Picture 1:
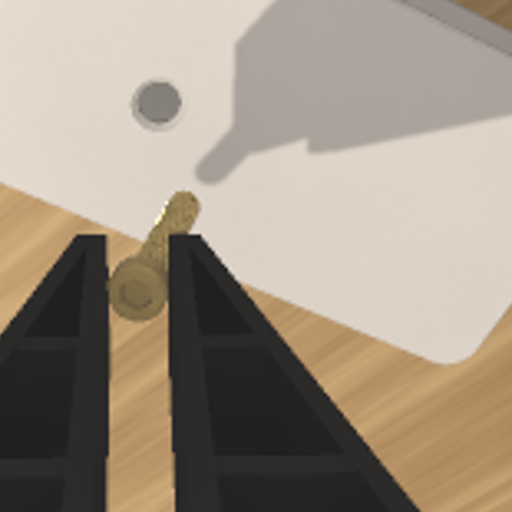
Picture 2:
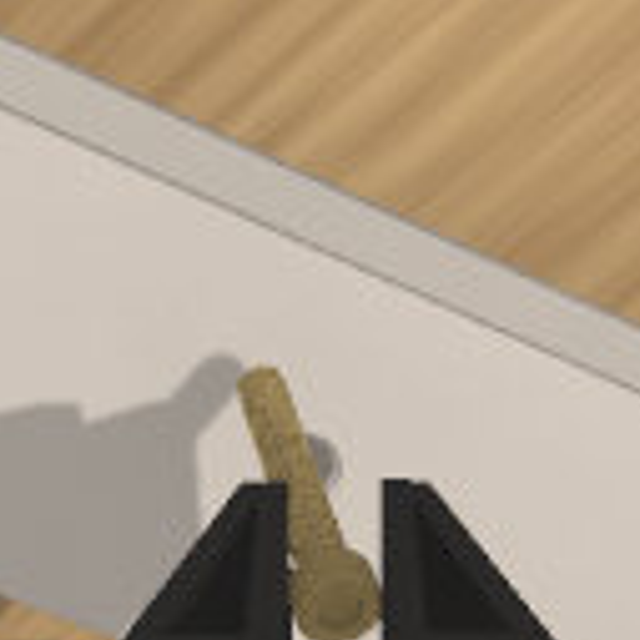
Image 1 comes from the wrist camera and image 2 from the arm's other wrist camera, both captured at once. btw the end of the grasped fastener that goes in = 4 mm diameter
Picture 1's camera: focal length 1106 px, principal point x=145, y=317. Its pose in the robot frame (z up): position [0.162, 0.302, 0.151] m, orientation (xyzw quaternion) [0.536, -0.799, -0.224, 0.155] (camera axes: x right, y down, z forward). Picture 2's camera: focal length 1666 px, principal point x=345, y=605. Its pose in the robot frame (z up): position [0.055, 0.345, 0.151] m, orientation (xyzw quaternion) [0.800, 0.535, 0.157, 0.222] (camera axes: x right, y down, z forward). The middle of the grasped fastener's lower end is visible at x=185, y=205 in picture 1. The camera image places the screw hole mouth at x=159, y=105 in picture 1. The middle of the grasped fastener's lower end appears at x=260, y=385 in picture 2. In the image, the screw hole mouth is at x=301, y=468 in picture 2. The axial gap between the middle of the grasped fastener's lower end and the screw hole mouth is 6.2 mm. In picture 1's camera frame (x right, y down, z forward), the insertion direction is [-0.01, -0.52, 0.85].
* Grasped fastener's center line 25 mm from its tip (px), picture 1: x=144, y=278
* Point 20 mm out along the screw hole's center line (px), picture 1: x=163, y=171
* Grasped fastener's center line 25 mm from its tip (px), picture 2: x=326, y=573
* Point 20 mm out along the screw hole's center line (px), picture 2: x=299, y=586
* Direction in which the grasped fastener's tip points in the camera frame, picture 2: [-0.22, -0.62, 0.75]
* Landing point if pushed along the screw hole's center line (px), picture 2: x=262, y=354
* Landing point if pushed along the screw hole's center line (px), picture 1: x=183, y=184

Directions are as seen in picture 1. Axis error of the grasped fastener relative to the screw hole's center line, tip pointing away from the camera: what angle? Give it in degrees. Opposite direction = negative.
9

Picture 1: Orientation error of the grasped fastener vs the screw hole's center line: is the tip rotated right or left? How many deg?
Right, 11°

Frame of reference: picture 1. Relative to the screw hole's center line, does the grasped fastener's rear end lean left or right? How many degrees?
Left, 11°

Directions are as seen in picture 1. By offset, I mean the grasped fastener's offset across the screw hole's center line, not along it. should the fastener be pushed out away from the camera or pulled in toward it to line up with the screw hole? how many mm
pulled in toward the camera, 10.9 mm

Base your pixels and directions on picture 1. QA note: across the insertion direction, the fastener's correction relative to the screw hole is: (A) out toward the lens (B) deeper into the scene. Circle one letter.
A
